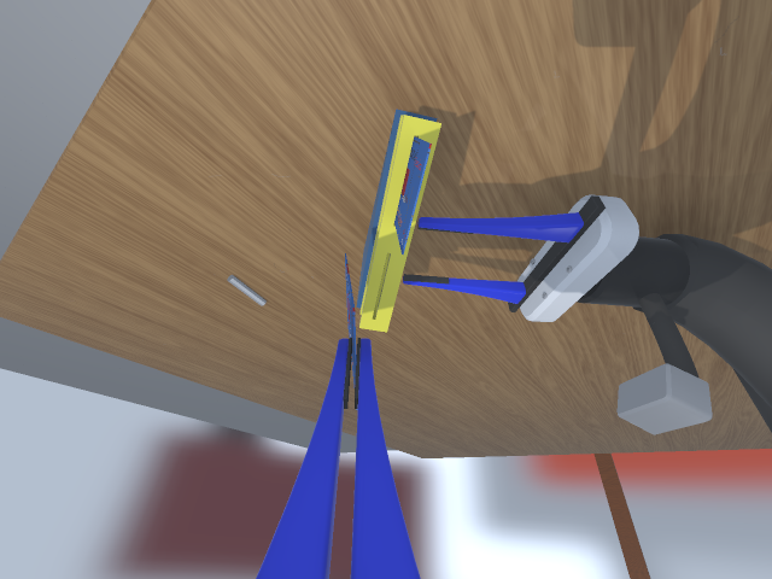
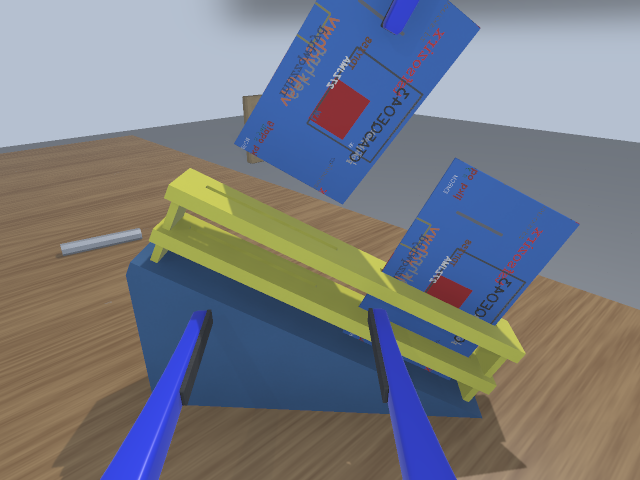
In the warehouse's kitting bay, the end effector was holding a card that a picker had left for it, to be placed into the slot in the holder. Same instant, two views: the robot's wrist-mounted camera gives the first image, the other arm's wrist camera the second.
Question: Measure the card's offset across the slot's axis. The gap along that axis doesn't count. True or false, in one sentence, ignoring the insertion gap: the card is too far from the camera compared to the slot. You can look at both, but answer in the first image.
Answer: False, it is not too far from the camera.

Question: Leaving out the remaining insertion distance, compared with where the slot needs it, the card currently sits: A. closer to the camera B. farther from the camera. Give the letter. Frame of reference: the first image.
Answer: A

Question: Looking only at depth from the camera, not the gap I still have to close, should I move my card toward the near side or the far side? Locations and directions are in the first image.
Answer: Toward the far side.

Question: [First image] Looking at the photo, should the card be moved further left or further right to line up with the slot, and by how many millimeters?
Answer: Further right, 24.2 mm

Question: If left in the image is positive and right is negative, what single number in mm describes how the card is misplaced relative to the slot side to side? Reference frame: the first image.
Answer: +24.2 mm

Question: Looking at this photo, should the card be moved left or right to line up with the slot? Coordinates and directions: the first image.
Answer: It should be moved right.

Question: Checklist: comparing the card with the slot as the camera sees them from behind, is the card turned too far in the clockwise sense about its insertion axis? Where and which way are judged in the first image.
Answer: No

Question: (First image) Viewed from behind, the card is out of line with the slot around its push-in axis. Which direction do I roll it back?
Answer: Clockwise

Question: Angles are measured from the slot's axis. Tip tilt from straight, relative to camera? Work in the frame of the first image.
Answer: 7° away from the camera.

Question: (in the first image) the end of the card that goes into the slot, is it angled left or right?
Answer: left
